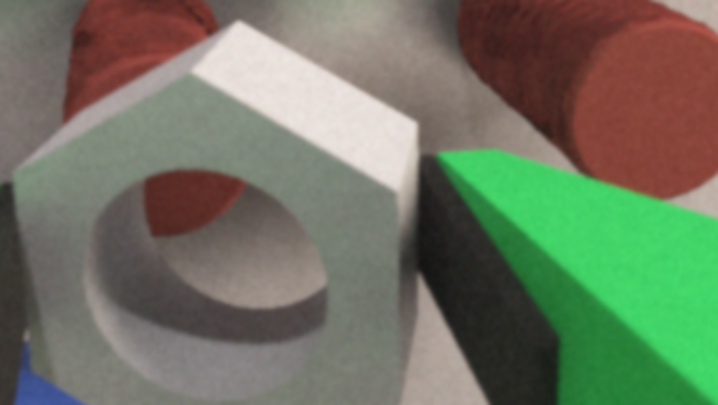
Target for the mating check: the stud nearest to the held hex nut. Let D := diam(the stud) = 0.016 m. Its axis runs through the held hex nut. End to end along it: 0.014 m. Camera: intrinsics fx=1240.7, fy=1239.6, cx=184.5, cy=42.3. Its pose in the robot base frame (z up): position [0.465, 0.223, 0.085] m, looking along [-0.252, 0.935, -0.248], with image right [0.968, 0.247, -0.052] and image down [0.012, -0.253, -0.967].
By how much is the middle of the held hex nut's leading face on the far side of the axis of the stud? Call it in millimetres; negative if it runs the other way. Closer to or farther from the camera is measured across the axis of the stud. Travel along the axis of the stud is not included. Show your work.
Leading end at (247, 208), stud at (159, 149)
Gap along the axis ≈ 5.2 mm
Pushed straight on, it lands at (240, 184)
Its miss has a component of 51.0 px further from the camera
Scale that way ≈ 11.82 px/mm
Offset = 51.0 / 11.82 = 4.3 mm
Answer: 4.3

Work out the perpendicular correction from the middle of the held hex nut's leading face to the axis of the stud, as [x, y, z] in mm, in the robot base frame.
[-6.0, -1.9, 3.4]

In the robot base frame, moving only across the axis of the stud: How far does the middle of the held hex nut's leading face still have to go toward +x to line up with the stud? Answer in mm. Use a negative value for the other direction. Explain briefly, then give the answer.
Move to the right ≈ -5.7 mm, along [0.94, 0.30, 0.15]
Move further from the camera ≈ -4.3 mm, along [0.15, 0.05, -0.99]
x: -5.7 × 0.94 + -4.3 × 0.15 = -6.0 mm
Answer: -6.0

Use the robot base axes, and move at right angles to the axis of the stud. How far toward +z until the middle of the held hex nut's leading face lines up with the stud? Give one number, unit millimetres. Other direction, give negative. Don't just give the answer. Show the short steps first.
Move to the right ≈ -5.7 mm, along [0.94, 0.30, 0.15]
Move further from the camera ≈ -4.3 mm, along [0.15, 0.05, -0.99]
z: -5.7 × 0.15 + -4.3 × -0.99 = 3.4 mm
Answer: 3.4

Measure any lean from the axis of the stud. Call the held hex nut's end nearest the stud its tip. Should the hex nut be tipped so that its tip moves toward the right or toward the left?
Its tip should move toward the left.

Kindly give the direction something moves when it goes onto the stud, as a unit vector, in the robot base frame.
[-0.31, 0.95, 0.00]

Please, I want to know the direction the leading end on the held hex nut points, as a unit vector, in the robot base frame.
[0.02, 1.00, 0.01]

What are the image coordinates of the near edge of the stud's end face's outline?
(139, 63)

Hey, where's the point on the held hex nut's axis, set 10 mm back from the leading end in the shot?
(215, 264)

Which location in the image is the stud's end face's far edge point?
(178, 232)

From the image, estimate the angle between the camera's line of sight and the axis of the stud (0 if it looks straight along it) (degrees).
19°

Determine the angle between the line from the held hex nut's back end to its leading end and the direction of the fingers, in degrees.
18°

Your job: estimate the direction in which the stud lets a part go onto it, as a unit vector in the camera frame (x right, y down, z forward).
[-0.06, -0.24, 0.97]

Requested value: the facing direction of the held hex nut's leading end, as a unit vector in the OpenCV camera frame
[0.26, -0.26, 0.93]

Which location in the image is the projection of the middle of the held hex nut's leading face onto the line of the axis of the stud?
(162, 172)
